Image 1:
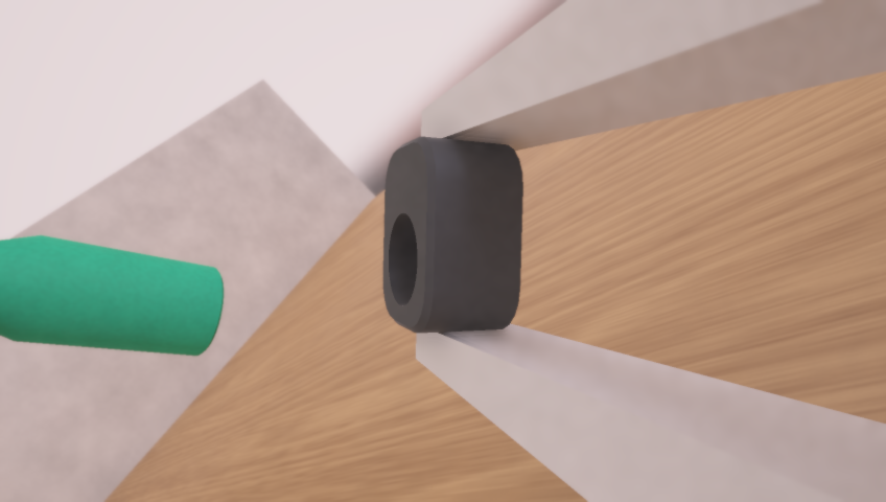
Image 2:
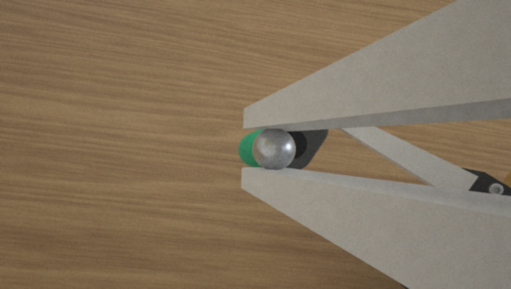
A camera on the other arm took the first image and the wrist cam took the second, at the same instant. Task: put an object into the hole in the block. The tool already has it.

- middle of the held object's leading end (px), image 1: (206, 311)
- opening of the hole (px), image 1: (401, 259)
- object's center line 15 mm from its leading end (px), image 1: (102, 297)
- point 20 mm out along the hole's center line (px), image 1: (279, 258)
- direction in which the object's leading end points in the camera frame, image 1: [0.74, 0.20, 0.64]
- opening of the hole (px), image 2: (291, 143)
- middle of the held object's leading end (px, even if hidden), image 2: (255, 149)
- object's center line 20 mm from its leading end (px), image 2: (262, 149)
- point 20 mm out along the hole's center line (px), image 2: (285, 142)
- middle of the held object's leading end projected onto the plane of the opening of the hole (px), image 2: (268, 150)
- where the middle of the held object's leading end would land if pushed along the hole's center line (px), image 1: (387, 306)
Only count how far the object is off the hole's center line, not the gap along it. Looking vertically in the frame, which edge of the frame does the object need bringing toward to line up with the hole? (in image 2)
The top edge
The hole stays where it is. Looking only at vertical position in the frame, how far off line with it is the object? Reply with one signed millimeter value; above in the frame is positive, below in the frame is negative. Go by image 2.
-3 mm
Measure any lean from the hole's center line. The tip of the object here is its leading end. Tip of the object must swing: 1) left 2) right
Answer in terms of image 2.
2
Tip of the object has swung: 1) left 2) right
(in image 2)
1
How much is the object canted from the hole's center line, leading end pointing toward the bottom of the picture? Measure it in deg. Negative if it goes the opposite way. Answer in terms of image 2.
0.1
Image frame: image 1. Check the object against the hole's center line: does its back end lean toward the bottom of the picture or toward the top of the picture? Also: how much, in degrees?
10.0° up
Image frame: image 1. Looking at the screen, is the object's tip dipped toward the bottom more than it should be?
Yes
